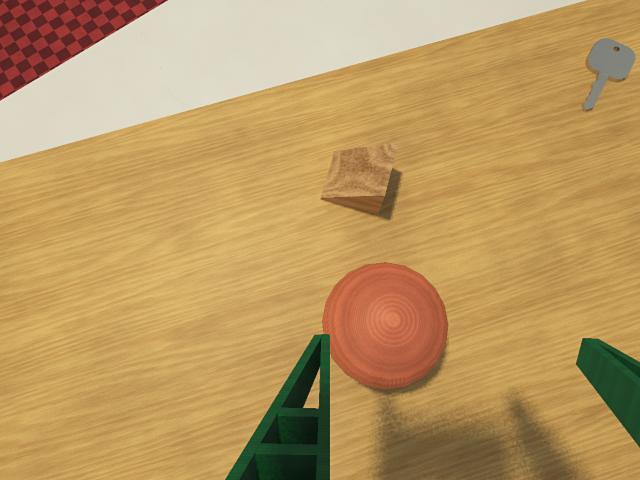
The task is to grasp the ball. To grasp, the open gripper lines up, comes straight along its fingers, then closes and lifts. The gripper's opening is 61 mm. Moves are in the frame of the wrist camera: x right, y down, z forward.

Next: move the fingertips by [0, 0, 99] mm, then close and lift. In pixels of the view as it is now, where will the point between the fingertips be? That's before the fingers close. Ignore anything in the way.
[387, 295]

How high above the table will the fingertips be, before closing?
43 mm

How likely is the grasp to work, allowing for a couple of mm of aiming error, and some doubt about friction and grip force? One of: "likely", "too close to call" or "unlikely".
too close to call
